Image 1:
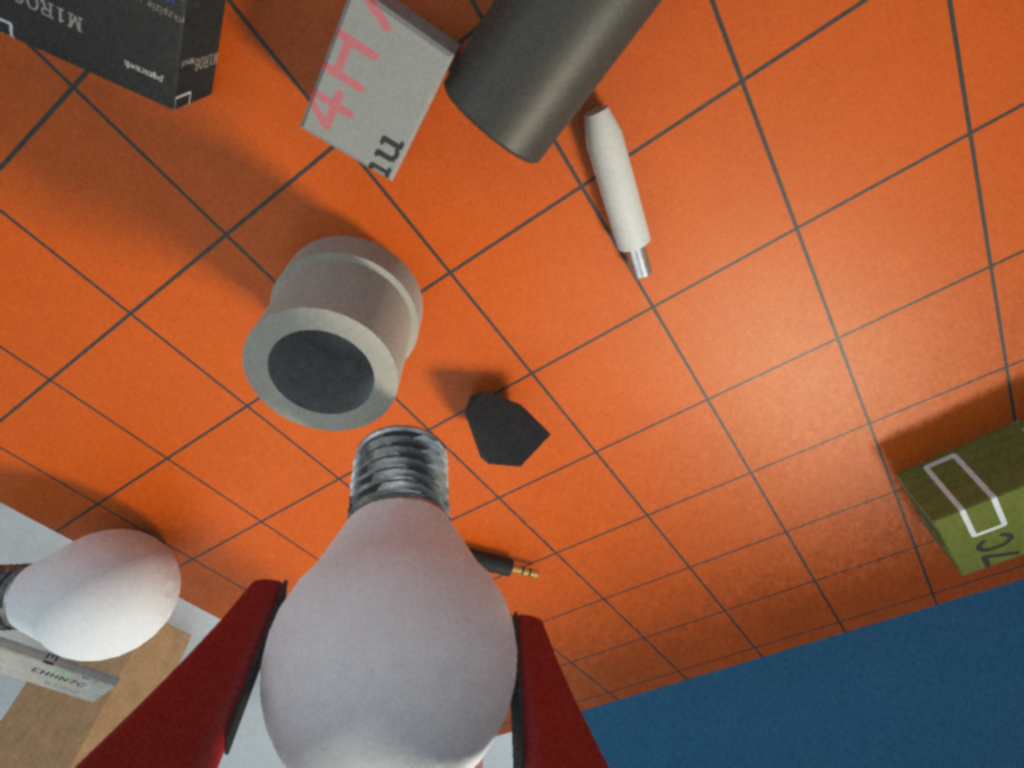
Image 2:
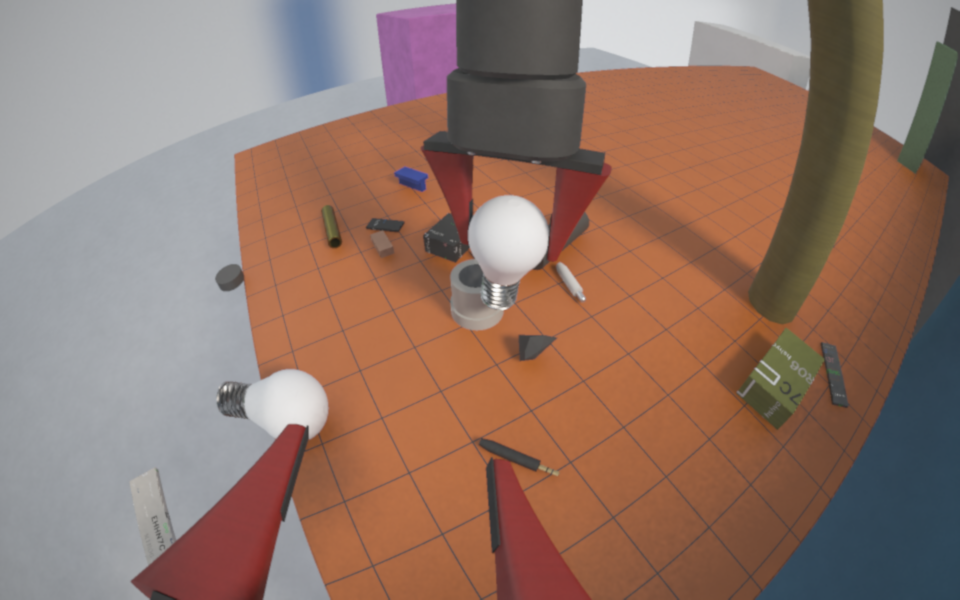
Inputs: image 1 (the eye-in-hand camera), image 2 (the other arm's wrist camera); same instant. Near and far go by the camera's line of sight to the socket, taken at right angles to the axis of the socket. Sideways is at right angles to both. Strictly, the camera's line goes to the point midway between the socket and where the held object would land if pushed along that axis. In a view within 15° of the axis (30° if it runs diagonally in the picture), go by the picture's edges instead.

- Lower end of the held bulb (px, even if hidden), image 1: [401, 455]
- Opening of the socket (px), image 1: [321, 374]
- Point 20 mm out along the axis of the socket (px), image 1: [298, 425]
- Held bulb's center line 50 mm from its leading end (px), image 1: [395, 627]
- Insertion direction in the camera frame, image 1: [-0.02, -0.60, 0.80]
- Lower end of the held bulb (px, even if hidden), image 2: [498, 297]
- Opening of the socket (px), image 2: [476, 275]
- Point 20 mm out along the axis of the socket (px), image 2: [475, 255]
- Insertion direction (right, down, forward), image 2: [0.03, 0.72, 0.70]
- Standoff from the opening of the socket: 3.5 mm
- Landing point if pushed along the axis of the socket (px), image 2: [498, 300]
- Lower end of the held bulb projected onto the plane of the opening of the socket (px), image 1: [403, 447]

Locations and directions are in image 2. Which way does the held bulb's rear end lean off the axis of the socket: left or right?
Right

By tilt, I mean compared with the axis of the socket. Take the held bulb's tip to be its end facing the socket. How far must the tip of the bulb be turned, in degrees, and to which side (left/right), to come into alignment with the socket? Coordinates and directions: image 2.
6 degrees, right

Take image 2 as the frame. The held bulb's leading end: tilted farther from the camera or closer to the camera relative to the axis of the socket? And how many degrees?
Farther, 3 deg

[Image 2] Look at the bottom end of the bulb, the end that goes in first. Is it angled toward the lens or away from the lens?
away

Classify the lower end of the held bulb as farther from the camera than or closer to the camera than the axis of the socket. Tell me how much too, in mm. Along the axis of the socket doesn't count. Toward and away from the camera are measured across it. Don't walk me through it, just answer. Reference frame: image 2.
Closer, 27.2 mm

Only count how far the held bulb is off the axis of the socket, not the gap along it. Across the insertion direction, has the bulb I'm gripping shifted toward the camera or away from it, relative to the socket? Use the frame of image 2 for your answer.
It has shifted toward the camera.

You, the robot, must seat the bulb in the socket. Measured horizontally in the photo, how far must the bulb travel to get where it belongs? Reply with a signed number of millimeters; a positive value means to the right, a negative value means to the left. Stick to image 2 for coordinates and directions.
-15.9 mm

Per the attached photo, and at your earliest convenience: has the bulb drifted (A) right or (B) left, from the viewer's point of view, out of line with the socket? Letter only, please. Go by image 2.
A

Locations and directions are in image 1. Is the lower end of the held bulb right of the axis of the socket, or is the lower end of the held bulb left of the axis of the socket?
Right
